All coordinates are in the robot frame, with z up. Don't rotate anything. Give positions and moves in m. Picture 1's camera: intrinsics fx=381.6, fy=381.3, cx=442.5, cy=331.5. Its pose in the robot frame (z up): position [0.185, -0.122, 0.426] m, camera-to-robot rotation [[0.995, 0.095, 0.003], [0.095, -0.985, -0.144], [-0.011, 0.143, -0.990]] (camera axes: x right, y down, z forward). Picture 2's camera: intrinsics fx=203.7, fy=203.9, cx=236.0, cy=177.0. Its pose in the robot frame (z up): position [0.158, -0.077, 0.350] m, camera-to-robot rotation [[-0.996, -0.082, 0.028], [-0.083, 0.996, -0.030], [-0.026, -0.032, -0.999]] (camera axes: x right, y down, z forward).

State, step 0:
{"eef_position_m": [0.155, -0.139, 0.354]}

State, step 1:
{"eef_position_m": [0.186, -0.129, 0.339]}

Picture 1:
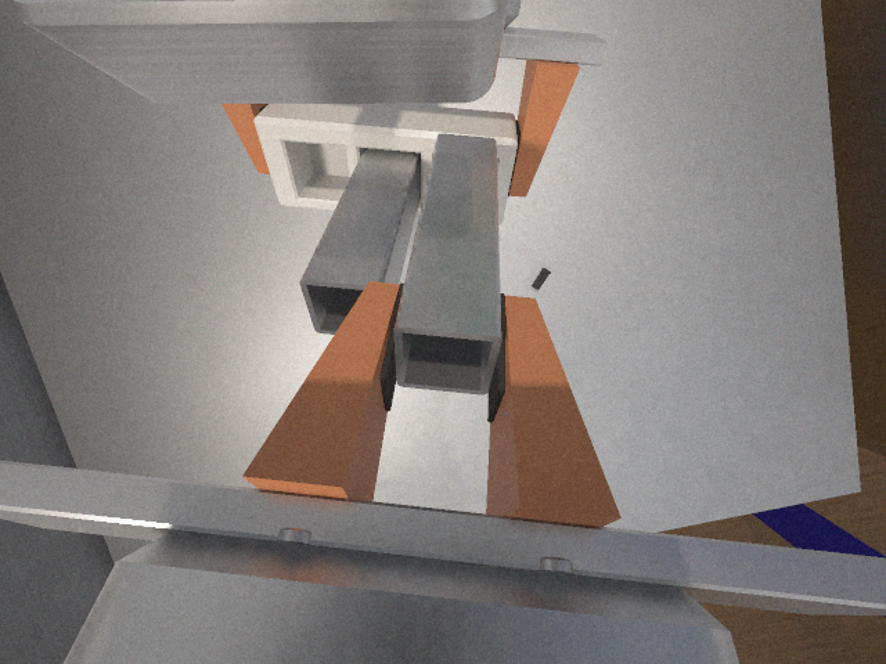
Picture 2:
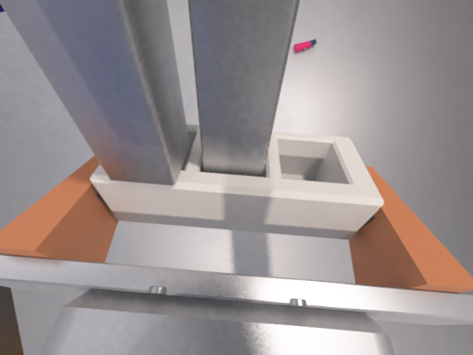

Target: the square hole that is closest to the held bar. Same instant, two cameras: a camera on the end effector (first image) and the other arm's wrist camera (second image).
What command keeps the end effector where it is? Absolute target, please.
[0.186, -0.129, 0.339]
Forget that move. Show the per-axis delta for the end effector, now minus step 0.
[0.031, 0.010, -0.015]
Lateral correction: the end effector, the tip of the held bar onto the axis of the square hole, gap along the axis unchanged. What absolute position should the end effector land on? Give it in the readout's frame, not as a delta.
[0.187, -0.135, 0.333]
